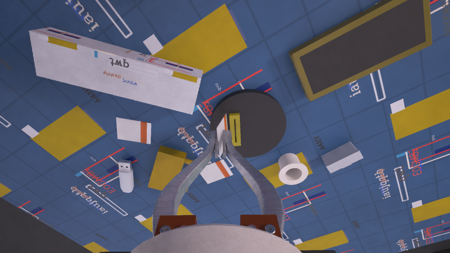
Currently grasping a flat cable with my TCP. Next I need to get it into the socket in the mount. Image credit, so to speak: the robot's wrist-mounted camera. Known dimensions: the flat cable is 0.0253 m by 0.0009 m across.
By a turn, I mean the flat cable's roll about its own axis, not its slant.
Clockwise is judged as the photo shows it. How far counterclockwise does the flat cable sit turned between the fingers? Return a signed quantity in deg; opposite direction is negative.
+4
